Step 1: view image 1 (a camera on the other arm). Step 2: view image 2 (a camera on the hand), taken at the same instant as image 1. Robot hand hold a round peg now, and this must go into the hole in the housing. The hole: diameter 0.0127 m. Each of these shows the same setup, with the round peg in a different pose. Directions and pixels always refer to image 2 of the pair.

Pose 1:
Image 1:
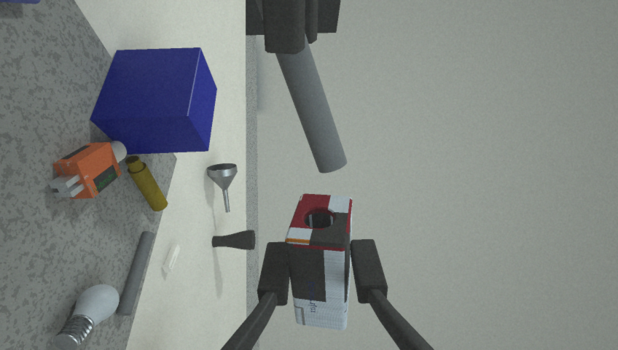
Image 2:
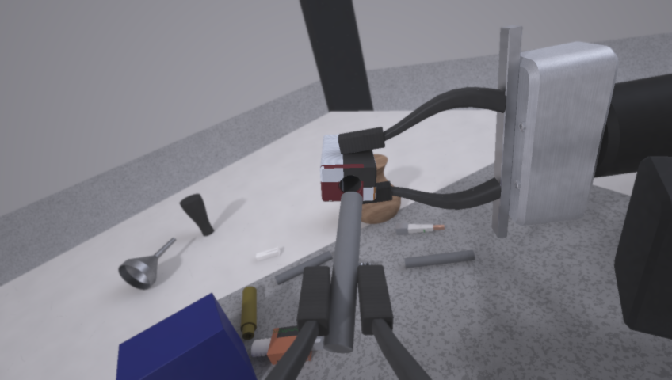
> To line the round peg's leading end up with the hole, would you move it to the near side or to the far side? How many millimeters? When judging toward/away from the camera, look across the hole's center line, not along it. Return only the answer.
far side, 5.8 mm
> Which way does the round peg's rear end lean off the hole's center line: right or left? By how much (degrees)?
left, 7°
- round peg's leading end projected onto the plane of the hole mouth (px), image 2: (350, 176)
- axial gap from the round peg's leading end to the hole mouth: 23.3 mm

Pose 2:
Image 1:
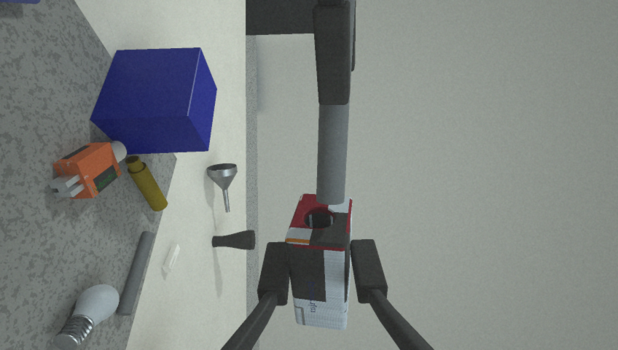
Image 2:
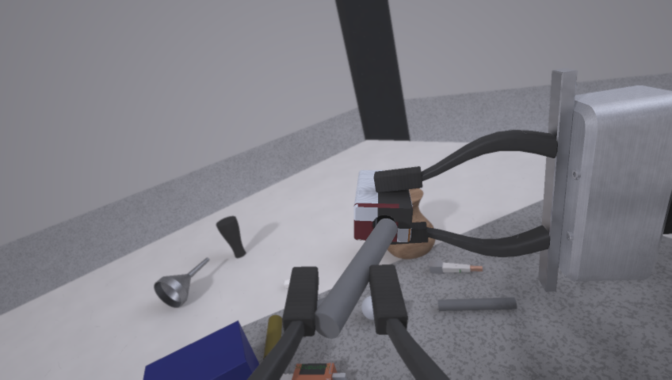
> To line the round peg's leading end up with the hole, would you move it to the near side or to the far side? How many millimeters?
far side, 4.7 mm
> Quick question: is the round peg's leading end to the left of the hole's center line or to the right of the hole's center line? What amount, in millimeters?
right, 1.6 mm
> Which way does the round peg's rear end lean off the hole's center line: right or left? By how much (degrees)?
left, 19°
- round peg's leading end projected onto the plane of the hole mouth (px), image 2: (387, 218)
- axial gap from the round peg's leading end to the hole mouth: 9.3 mm

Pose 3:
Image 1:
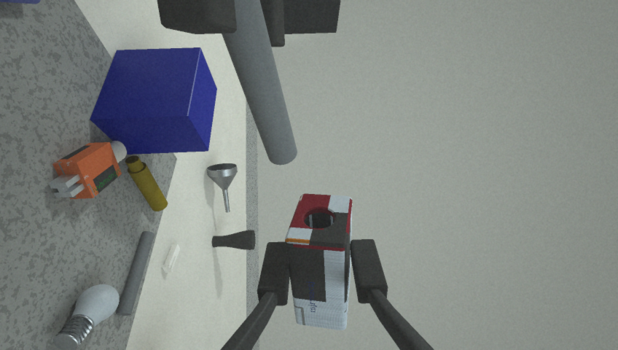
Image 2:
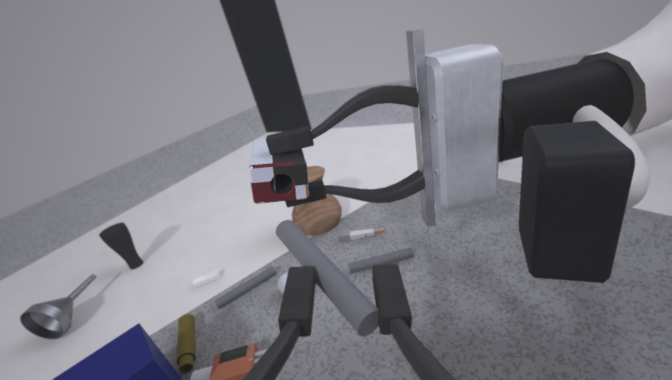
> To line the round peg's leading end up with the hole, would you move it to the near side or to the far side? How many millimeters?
near side, 12.1 mm
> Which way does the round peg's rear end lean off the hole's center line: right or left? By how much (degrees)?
right, 22°
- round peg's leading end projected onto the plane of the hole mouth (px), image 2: (283, 203)
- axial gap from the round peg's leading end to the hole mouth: 27.6 mm

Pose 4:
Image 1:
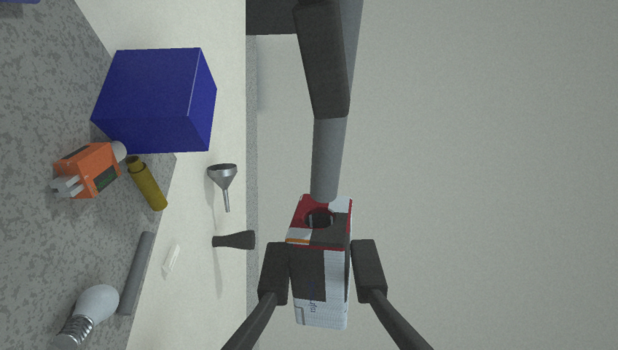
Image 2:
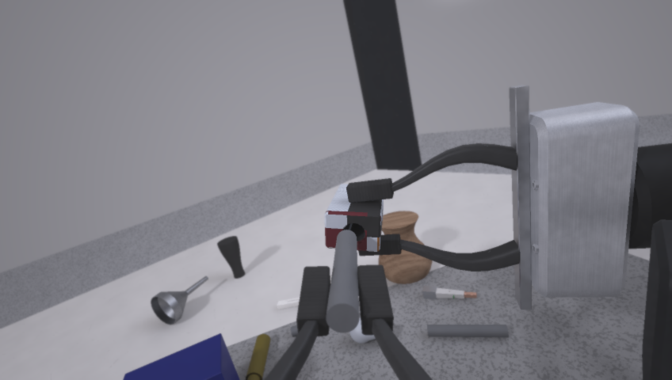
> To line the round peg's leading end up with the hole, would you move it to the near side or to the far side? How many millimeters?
far side, 1.0 mm
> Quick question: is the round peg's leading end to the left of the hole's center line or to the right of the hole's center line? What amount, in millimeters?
left, 2.9 mm
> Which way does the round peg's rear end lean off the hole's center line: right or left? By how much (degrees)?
right, 5°
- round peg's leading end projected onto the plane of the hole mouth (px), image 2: (349, 231)
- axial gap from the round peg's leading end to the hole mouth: 9.7 mm

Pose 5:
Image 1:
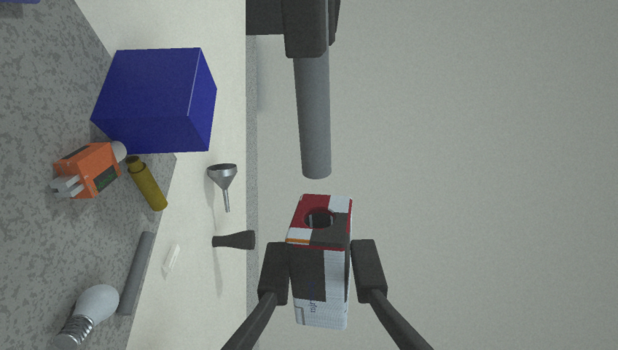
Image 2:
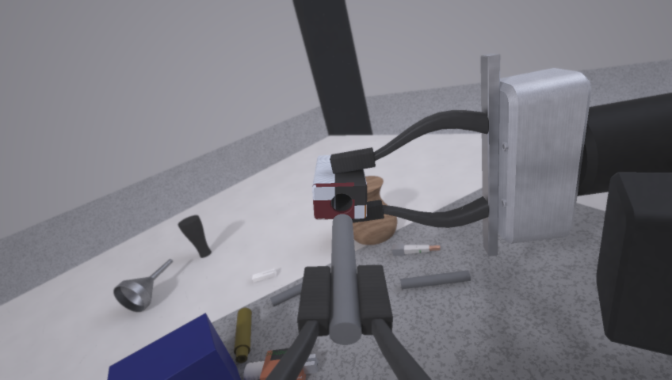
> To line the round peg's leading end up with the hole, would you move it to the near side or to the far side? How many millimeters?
0.0 mm
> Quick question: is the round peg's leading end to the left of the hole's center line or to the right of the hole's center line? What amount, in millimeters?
0.0 mm
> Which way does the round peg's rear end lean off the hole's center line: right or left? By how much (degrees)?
0°
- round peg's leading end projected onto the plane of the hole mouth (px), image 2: (341, 203)
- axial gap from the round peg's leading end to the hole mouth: 20.9 mm
